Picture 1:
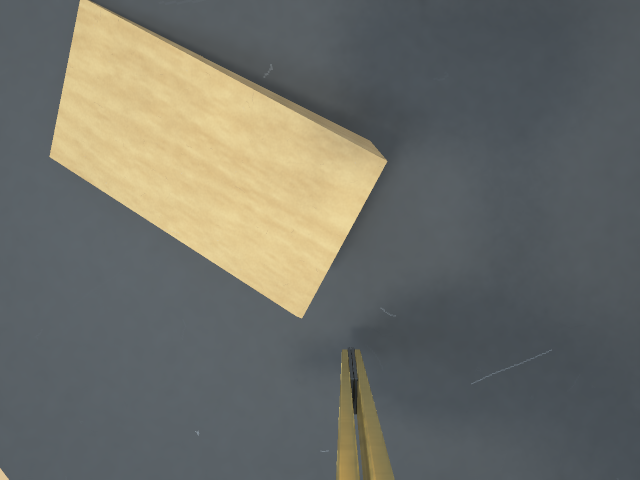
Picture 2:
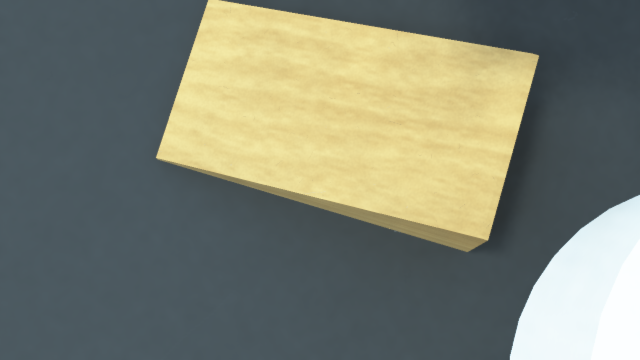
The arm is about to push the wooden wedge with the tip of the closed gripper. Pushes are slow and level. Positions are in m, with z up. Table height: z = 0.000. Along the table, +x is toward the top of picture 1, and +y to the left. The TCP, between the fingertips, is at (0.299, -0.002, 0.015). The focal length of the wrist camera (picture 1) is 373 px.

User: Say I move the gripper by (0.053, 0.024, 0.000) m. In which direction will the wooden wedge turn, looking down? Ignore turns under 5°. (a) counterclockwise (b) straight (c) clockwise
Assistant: b

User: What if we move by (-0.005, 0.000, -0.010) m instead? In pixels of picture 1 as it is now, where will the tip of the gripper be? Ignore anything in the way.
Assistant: (348, 358)
